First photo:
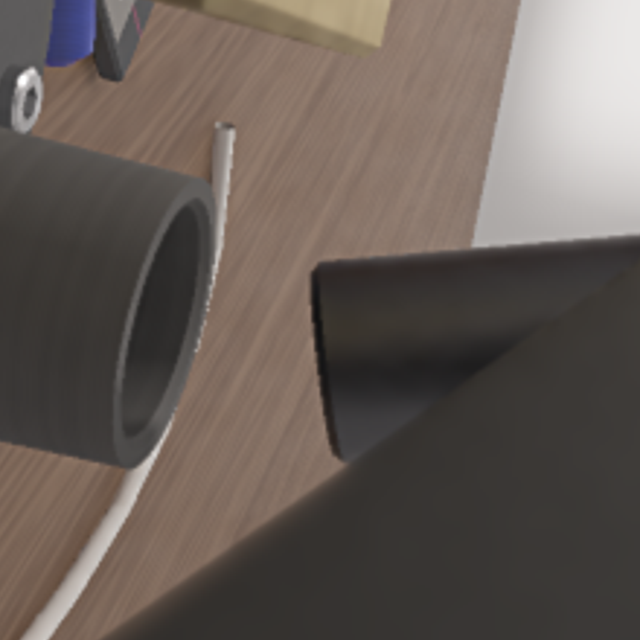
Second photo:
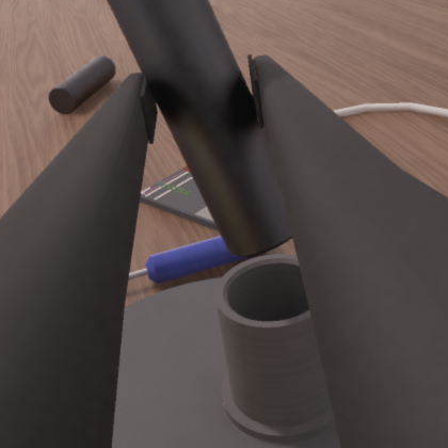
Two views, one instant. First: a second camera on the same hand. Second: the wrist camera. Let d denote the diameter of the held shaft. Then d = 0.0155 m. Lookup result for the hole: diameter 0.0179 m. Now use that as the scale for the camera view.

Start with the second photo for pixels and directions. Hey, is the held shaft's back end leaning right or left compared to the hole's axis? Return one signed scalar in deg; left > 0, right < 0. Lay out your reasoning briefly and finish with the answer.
Tip at [268, 236]
30 mm back along its center line: [198, 86]
If it were straight, that would be at [249, 79]
The difference has a component of 52.3 px left
At about 5.95 px/mm, that's 52.3 / 5.95 = 8.8 mm
Its back end leans asin(8.8 / 30) = 17° that way, so its tip points right
Answer: 17
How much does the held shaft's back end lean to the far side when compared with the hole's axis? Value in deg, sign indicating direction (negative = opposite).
11
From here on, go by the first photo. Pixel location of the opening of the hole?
[168, 323]
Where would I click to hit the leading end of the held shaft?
[322, 364]
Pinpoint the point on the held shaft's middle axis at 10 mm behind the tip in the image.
[456, 350]
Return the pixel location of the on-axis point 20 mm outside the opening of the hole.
[437, 387]
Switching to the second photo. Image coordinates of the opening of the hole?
[273, 287]
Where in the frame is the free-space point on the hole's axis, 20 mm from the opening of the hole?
[261, 194]
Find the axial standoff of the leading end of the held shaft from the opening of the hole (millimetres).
11.3
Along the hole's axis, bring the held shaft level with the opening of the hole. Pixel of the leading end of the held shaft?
[275, 287]
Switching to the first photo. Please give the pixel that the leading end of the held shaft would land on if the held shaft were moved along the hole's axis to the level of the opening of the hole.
[168, 327]
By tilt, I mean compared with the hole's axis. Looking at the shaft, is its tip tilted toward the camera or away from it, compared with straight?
toward
